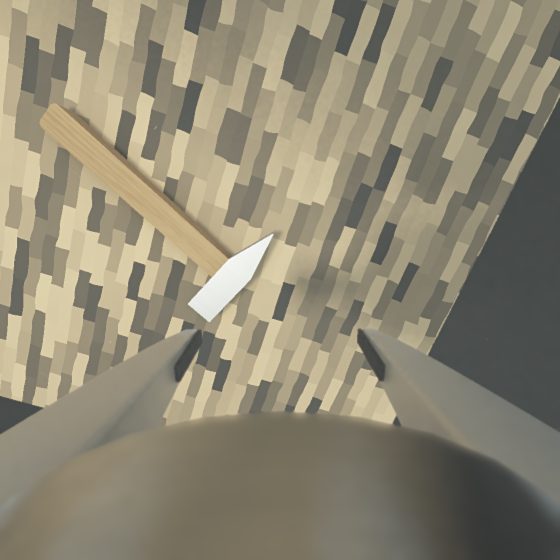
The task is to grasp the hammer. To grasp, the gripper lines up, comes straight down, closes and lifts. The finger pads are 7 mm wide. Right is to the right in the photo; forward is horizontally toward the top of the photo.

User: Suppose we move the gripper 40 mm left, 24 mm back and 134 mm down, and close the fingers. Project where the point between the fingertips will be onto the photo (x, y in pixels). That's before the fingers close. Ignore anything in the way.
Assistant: (235, 295)

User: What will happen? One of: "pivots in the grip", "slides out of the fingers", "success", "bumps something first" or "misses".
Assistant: bumps something first

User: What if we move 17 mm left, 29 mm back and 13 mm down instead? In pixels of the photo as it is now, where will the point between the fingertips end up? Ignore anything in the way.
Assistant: (245, 376)

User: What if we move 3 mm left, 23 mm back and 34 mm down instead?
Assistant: (273, 346)

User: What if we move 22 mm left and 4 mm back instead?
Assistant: (229, 344)

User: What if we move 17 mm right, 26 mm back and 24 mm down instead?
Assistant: (310, 359)

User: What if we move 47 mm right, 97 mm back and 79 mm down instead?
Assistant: (339, 405)

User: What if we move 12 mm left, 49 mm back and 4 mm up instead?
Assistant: (254, 435)

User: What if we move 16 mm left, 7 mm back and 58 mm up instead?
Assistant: (215, 463)
